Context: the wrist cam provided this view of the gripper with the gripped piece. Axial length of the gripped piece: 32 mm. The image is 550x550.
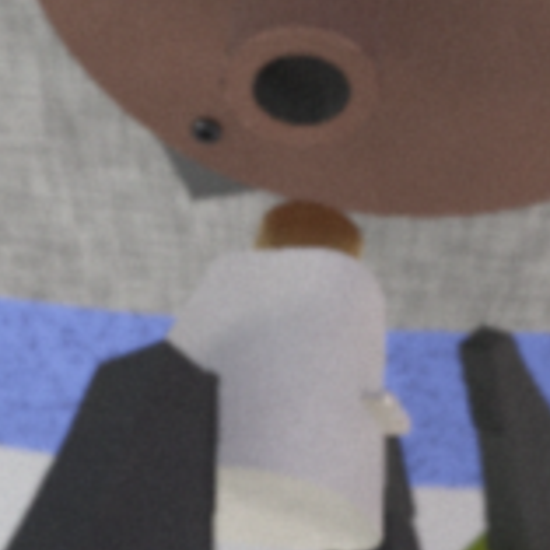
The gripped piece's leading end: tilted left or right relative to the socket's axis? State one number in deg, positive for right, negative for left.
+9
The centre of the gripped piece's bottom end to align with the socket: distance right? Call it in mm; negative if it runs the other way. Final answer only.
-2.7
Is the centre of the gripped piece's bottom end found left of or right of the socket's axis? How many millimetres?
Right, 2.7 mm
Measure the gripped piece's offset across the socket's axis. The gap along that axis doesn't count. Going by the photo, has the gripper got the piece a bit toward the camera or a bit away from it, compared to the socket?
A bit away from the camera, 4.0 mm.
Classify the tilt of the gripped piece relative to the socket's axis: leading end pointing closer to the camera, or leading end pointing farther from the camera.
Closer
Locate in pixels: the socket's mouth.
(301, 91)
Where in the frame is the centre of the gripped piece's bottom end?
(313, 231)
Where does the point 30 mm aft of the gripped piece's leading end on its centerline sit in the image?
(235, 490)
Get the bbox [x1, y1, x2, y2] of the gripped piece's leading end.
[263, 200, 362, 260]
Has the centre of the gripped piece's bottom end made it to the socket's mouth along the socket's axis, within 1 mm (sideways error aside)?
No
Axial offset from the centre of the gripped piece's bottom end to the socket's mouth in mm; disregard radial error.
17.1 mm
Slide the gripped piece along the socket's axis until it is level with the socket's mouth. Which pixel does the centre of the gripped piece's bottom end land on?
(322, 117)
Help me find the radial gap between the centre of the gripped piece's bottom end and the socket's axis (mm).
4.8 mm
